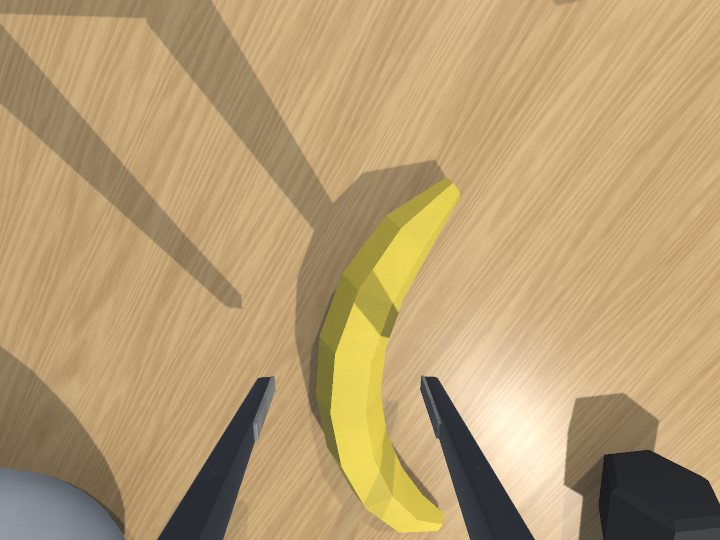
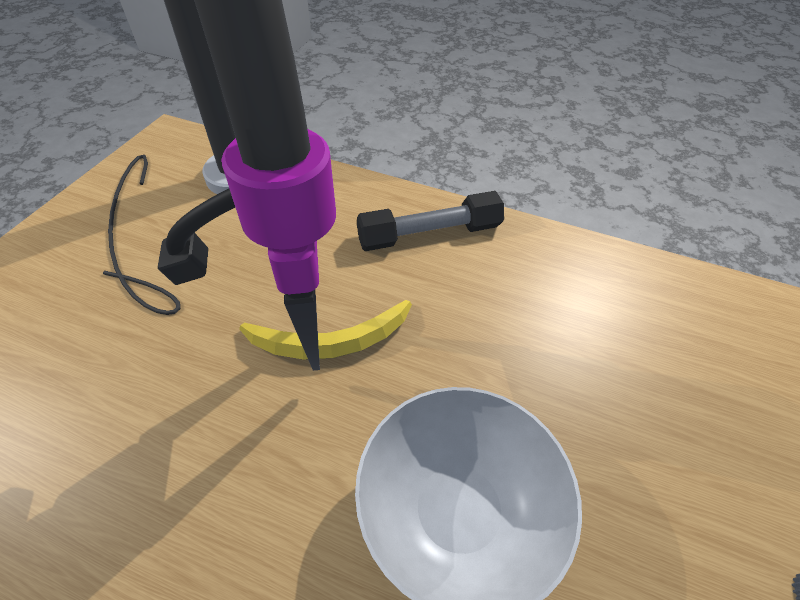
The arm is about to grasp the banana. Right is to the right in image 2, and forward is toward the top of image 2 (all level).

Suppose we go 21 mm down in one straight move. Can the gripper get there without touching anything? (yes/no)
yes
